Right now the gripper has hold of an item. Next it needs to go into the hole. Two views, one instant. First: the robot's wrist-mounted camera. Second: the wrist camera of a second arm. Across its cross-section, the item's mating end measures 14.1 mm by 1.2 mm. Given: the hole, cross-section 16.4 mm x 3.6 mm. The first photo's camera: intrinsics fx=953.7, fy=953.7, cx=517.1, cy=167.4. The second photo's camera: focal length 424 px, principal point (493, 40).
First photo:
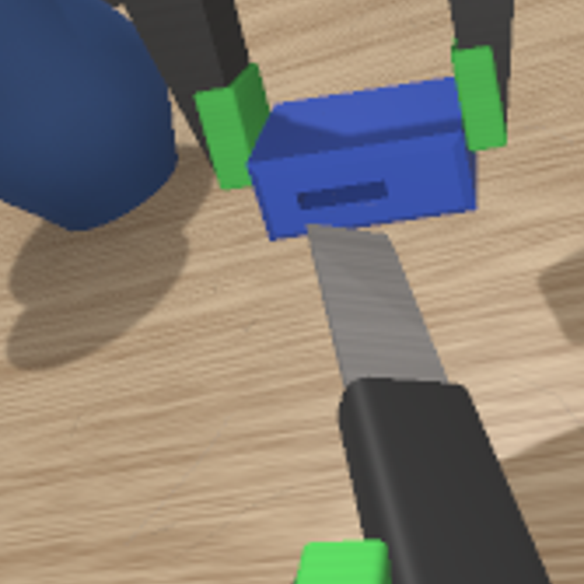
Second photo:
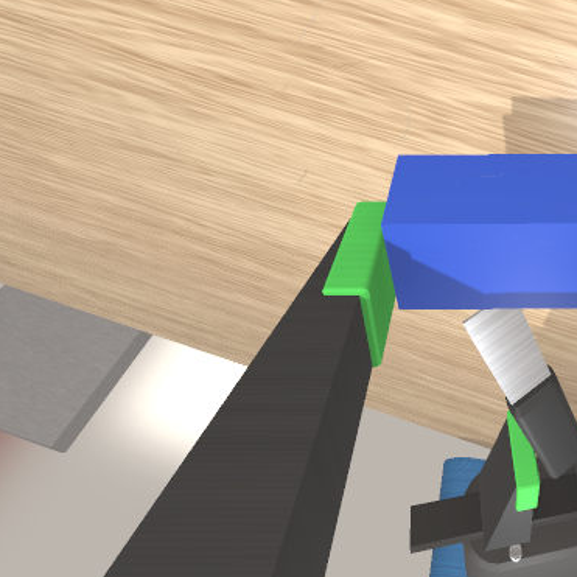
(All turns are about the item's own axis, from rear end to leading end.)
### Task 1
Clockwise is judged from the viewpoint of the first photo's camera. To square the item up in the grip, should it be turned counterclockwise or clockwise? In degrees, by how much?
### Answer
18° counterclockwise

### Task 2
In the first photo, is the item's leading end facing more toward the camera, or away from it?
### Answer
Away

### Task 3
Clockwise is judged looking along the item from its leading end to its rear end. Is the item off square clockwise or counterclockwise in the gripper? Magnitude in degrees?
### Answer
18° counterclockwise

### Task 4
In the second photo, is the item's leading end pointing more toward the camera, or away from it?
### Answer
Toward

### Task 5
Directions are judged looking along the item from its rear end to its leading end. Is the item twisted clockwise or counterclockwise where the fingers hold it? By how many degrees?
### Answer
18° clockwise
